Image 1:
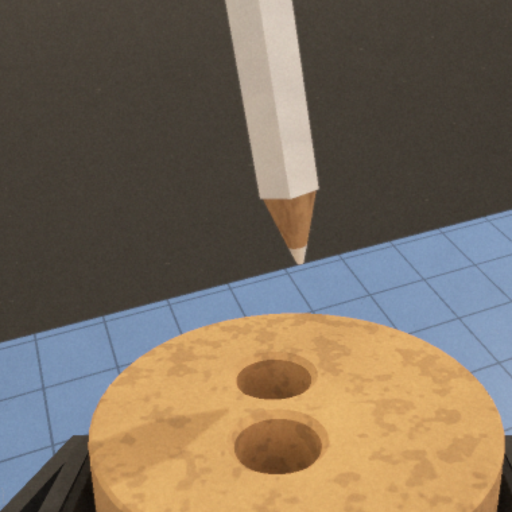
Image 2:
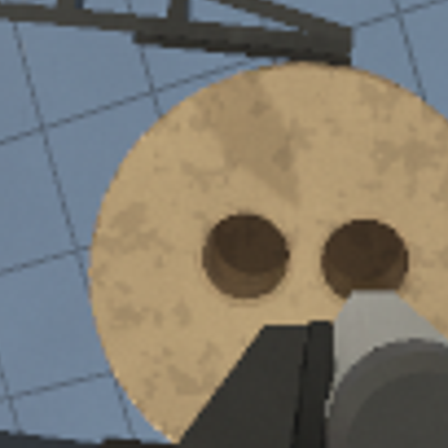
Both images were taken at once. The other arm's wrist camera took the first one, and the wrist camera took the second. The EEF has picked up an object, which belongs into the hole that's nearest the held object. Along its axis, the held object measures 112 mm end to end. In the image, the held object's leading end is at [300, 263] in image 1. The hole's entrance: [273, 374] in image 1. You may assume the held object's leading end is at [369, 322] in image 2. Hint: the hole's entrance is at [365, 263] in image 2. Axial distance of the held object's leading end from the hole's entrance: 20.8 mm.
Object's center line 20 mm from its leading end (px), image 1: [281, 146]
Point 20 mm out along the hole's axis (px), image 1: [272, 269]
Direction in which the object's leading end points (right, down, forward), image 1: [0.15, 0.92, 0.35]
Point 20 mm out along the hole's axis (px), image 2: [367, 288]
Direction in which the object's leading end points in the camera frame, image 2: [-0.03, 0.06, 1.00]
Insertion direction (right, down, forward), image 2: [-0.03, -0.09, 1.00]
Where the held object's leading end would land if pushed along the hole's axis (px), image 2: [366, 293]
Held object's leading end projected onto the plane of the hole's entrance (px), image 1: [299, 371]
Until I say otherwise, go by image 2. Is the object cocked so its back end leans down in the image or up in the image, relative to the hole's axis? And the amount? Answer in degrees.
9 deg up
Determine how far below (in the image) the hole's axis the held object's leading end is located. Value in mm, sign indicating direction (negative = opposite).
4.6
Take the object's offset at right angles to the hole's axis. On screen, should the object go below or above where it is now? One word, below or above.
above
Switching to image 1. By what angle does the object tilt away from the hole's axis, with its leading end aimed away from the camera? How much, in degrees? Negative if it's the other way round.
0
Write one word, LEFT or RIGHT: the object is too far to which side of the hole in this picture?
RIGHT
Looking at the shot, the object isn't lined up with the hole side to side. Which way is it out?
Right
